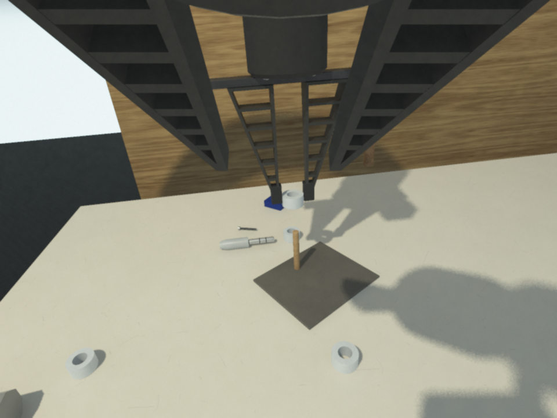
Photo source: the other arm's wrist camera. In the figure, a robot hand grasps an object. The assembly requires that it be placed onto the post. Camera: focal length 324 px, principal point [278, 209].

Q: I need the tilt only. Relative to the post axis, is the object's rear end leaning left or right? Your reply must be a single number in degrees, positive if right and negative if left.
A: 0
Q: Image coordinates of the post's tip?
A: [295, 231]
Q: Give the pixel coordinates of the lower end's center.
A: [293, 204]
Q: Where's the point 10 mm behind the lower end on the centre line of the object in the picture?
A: [292, 194]
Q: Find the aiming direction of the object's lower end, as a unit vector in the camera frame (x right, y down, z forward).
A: [0.06, 0.87, 0.48]
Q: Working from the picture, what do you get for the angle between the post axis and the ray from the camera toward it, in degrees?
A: 57°
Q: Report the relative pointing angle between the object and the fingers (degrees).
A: 1°
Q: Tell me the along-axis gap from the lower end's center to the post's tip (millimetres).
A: 29.0 mm
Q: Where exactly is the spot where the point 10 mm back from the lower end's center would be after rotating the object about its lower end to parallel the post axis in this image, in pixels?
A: [292, 194]
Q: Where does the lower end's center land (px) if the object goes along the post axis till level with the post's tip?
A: [294, 230]
